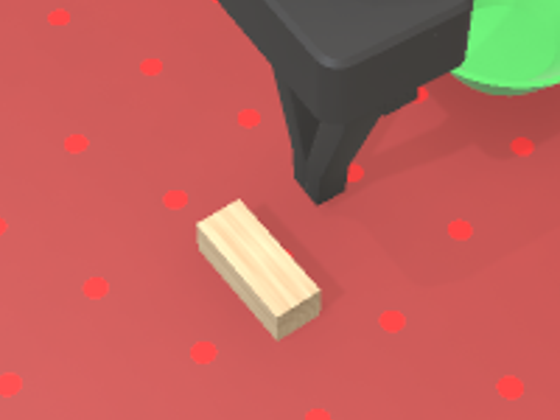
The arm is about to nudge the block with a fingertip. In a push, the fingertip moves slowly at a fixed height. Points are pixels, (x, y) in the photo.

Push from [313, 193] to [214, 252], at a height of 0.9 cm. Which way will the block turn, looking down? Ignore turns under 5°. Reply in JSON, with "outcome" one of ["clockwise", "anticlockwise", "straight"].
{"outcome": "anticlockwise"}
